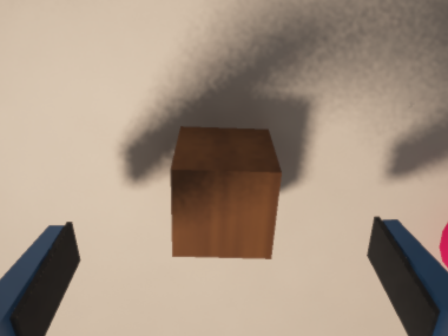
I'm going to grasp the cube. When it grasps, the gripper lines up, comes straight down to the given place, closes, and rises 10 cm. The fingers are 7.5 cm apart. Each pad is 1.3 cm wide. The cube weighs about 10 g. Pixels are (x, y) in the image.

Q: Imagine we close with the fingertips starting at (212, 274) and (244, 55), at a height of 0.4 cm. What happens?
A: It's held firmly, and lifts cleanly.
